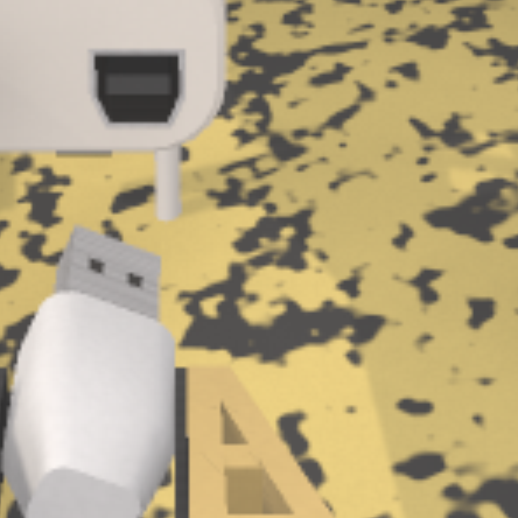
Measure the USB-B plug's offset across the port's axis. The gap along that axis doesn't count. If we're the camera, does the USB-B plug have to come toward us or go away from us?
toward us

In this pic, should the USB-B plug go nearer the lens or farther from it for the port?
Nearer

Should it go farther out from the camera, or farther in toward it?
Farther in toward the camera, 6.8 mm.

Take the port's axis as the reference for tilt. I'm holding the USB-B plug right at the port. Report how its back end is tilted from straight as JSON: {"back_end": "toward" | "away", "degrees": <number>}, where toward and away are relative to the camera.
{"back_end": "toward", "degrees": 3}

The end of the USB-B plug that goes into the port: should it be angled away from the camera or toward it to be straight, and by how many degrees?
Toward the camera, 3°

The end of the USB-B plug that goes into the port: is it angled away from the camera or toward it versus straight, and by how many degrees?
Away from the camera, 3°

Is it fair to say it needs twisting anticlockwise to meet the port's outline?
Yes

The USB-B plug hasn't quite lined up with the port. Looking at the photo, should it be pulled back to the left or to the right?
It should be pulled back to the right.

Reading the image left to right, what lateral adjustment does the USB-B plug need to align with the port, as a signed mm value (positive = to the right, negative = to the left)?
+1.6 mm

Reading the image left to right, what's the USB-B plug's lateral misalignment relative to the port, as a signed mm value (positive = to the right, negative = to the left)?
-1.6 mm
